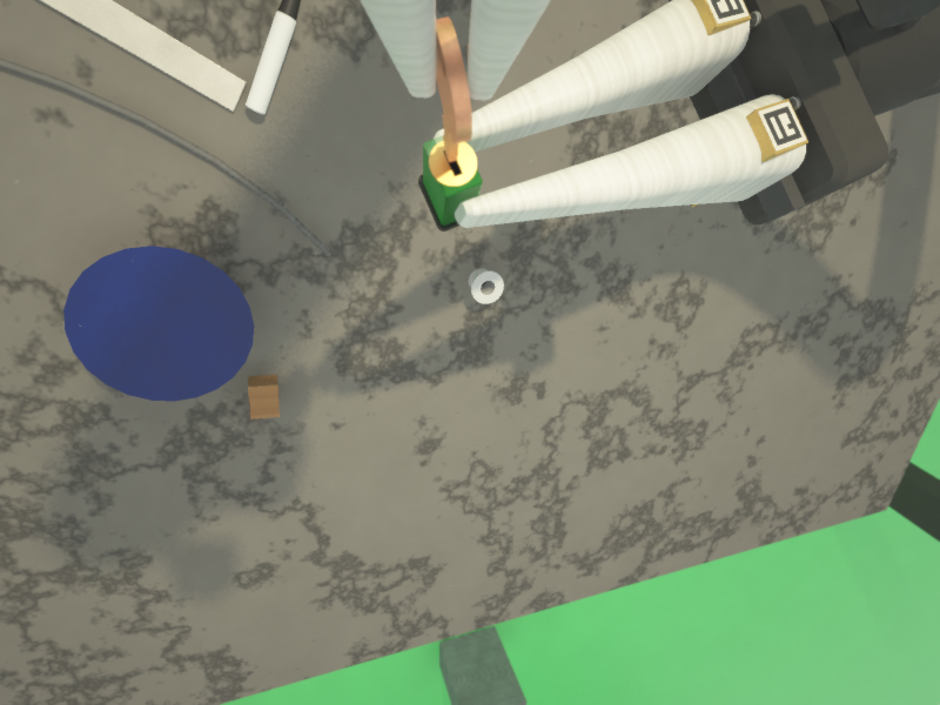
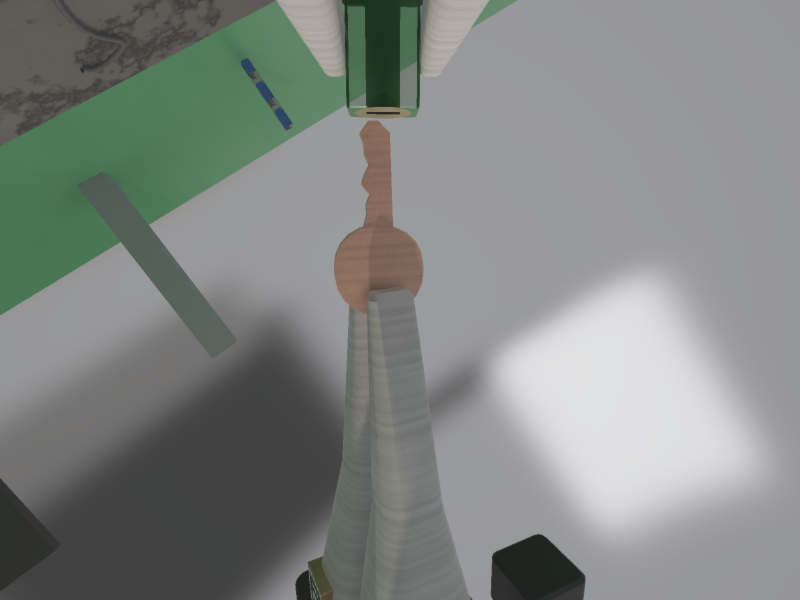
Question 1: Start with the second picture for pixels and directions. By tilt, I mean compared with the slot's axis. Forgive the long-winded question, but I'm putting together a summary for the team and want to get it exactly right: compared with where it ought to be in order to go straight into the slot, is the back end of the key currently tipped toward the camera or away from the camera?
Away
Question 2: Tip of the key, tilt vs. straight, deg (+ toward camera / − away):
4°
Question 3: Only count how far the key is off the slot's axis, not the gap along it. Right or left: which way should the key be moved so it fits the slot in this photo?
right
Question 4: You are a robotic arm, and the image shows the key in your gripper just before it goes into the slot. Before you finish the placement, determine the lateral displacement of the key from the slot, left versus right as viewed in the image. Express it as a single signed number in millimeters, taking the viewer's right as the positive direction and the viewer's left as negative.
-2.8 mm
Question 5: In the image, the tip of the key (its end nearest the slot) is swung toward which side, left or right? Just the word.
left
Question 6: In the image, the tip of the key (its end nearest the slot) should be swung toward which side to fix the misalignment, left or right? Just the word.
right
